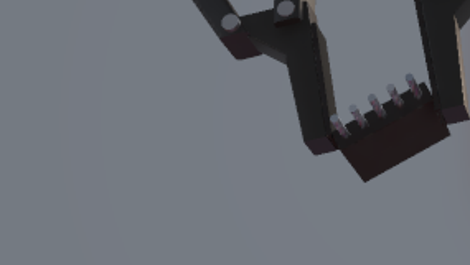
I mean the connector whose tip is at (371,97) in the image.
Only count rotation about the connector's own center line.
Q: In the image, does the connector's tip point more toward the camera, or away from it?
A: toward
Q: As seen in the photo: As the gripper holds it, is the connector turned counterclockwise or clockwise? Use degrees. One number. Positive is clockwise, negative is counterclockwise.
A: -17
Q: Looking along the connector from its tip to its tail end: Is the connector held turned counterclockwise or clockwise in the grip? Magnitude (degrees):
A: counterclockwise, 17°
